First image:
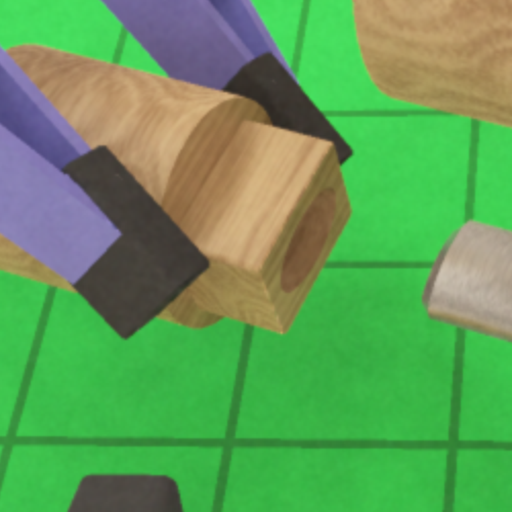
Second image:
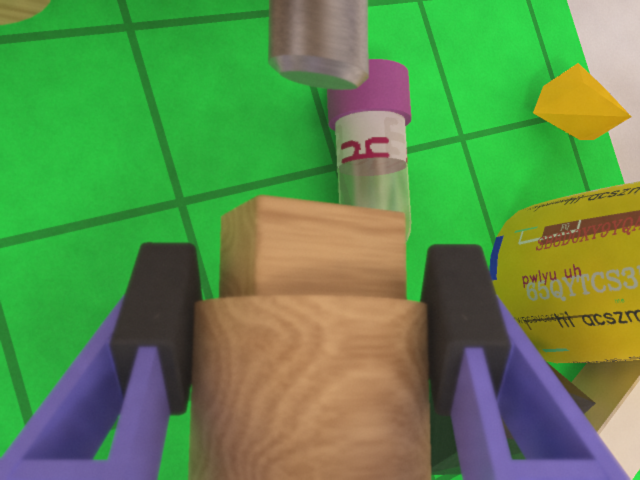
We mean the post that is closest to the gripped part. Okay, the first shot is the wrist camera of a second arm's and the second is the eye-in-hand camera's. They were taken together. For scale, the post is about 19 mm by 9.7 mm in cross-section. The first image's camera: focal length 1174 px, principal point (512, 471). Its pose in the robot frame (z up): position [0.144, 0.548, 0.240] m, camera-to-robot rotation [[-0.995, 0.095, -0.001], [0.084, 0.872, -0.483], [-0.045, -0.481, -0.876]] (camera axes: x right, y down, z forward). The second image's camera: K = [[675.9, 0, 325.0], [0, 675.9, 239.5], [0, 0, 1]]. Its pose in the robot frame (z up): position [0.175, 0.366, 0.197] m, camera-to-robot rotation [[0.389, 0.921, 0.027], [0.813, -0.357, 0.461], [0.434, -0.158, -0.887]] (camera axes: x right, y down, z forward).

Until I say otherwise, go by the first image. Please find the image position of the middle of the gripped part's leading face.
(309, 239)

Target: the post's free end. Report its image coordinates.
(440, 265)

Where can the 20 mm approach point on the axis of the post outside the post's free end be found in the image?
(325, 233)

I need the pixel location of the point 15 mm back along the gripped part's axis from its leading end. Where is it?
(227, 216)

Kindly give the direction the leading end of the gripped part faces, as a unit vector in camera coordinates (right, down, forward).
[0.93, 0.29, -0.21]

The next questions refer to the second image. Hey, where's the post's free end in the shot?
(319, 80)

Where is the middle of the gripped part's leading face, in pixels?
(312, 214)

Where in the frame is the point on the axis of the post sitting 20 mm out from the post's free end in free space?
(318, 191)

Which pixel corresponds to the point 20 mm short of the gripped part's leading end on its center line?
(311, 330)

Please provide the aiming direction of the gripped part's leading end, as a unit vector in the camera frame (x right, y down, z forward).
[0.00, -0.98, 0.18]

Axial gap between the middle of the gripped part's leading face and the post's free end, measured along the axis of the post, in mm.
23 mm

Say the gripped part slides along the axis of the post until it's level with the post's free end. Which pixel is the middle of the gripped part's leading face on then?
(313, 86)

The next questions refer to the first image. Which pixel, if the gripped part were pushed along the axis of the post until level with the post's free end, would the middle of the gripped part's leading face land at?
(441, 277)

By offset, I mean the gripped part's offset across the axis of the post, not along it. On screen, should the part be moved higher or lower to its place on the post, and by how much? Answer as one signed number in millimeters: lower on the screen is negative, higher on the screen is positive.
+2 mm

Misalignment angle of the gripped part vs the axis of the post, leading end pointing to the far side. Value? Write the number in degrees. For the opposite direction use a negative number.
0.0

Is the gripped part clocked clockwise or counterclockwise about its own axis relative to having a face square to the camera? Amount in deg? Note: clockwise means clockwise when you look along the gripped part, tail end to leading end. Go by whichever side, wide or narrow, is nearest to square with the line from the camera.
32.8° counterclockwise

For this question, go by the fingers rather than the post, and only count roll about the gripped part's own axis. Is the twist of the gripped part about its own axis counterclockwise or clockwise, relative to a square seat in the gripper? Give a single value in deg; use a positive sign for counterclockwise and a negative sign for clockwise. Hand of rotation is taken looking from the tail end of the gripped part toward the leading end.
-26.4

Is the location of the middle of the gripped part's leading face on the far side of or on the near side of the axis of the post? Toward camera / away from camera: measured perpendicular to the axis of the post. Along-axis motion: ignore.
Far side

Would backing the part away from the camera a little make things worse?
Yes
